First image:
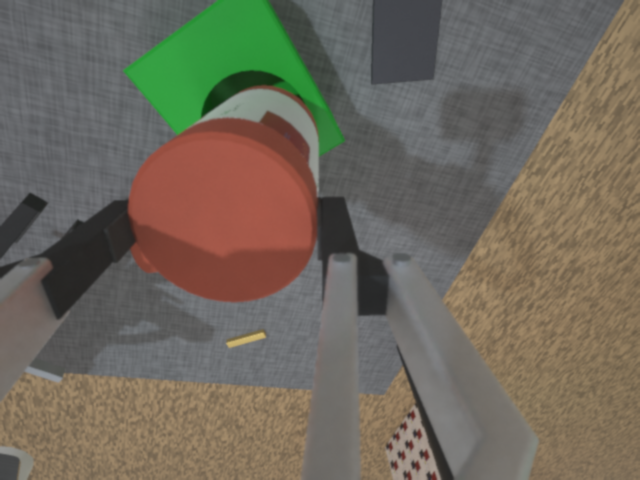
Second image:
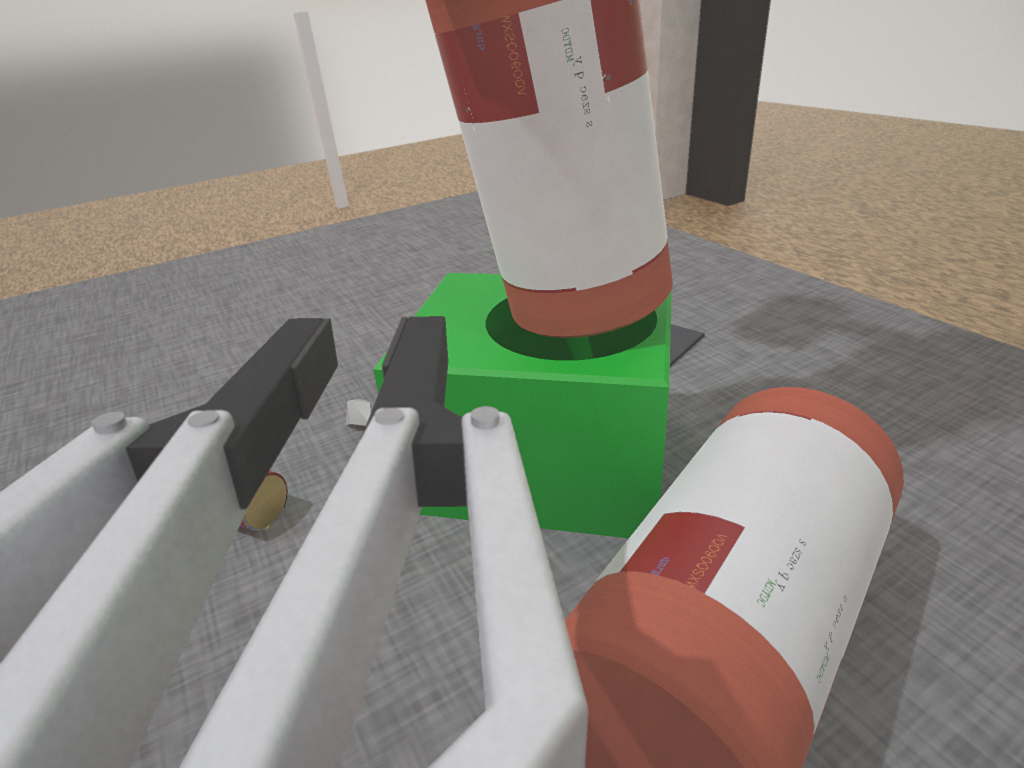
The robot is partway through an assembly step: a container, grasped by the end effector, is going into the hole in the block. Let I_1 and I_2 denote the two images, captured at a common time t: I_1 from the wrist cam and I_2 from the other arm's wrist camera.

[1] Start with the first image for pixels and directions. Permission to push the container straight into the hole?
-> No. Swing the container's back end 7 degrees right and 7 degrees away from the camera, pivoting on its leading end. Move the container 7.4 mm left and 4.9 mm towards the camera. Then push it straight in.
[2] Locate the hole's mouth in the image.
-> (256, 127)
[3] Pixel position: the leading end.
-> (267, 139)
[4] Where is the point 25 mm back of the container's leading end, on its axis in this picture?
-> (263, 149)
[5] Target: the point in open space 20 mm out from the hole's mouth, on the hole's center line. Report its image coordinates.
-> (256, 138)
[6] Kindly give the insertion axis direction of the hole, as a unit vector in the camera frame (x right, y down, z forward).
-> [-0.12, -0.57, 0.81]
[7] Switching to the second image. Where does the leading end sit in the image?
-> (590, 298)
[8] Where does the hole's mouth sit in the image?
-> (570, 317)
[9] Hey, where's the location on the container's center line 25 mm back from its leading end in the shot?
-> (579, 241)
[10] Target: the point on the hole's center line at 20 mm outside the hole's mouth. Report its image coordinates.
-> (569, 272)
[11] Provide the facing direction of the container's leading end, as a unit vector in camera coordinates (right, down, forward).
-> [0.24, 0.82, 0.52]
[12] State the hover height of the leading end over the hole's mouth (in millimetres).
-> 7.3
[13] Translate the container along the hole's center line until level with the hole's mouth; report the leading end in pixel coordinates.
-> (590, 314)
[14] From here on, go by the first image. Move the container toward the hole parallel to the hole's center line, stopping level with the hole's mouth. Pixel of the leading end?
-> (267, 135)
